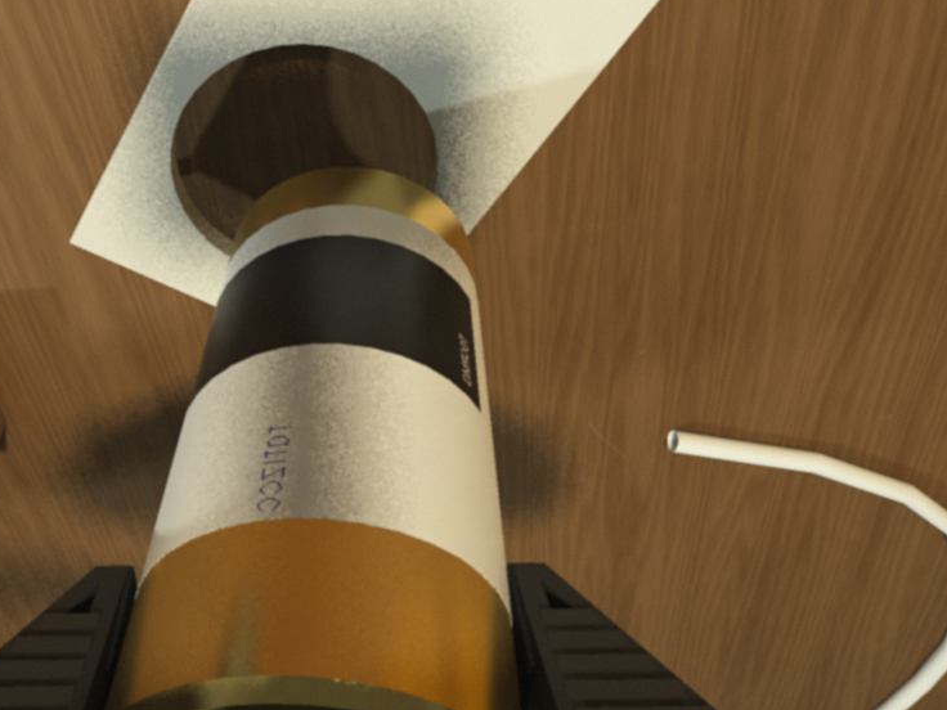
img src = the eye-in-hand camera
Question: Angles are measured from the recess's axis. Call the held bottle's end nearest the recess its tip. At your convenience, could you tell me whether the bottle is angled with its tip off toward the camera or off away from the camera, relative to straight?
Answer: Toward
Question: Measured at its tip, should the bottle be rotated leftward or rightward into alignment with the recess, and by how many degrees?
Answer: Leftward, 4°
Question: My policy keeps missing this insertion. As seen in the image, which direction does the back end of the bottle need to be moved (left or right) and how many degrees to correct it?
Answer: Right, 4 degrees
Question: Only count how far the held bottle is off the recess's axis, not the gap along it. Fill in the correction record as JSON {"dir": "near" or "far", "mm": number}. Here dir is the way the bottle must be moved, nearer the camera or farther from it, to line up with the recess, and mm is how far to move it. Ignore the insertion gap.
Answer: {"dir": "near", "mm": 19}
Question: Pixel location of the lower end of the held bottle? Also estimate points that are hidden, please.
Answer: (352, 264)
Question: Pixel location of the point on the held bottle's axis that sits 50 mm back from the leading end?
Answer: (338, 436)
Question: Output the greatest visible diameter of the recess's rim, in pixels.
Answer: 268 px
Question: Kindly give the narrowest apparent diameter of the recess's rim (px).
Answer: 232 px
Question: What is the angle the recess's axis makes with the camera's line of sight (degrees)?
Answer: 30°
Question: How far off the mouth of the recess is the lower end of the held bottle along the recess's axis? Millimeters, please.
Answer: 9 mm
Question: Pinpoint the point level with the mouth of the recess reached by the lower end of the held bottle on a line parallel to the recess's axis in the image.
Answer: (351, 241)
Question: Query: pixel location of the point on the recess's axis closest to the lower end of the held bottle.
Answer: (303, 192)
